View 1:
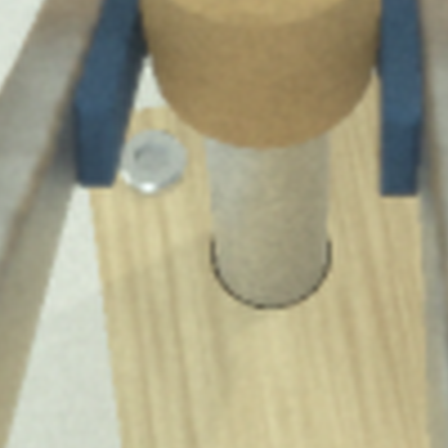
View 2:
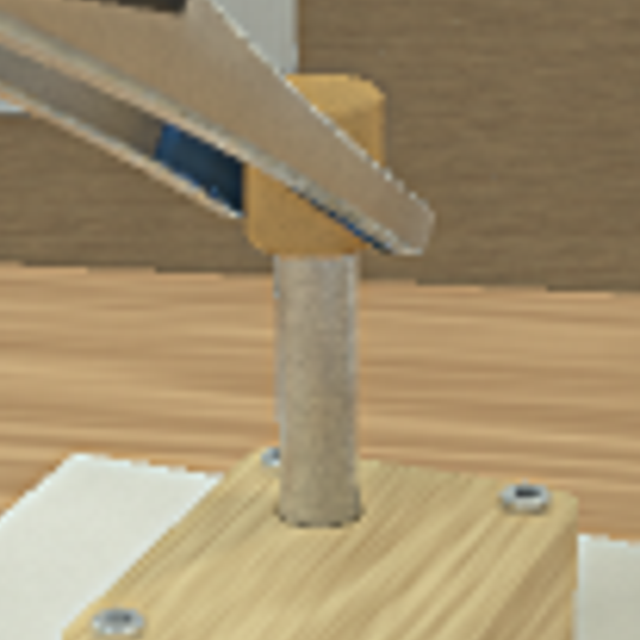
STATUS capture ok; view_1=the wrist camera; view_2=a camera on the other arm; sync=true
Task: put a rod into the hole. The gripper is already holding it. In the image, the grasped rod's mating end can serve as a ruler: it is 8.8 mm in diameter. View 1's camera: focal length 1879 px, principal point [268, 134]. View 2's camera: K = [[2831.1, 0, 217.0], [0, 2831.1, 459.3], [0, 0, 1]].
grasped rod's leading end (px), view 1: [271, 254]
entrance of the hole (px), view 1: [271, 253]
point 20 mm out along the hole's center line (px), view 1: [266, 137]
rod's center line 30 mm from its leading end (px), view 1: [264, 70]
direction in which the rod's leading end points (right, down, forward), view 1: [0.02, 0.46, 0.89]
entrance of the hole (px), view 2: [320, 510]
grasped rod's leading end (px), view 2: [319, 510]
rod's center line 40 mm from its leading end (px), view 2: [313, 170]
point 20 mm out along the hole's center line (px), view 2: [317, 345]
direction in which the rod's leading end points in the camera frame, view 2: [0.03, 0.91, 0.42]
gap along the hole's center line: 0.2 mm
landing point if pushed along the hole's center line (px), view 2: [319, 511]
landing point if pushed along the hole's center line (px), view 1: [271, 255]
